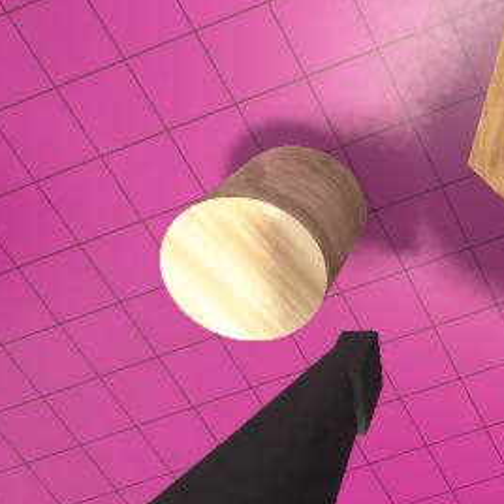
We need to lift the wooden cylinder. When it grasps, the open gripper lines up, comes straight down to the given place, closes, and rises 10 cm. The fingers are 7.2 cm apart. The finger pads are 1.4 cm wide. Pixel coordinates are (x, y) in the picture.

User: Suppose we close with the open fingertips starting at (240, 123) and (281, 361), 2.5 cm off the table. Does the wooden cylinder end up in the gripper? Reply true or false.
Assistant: true
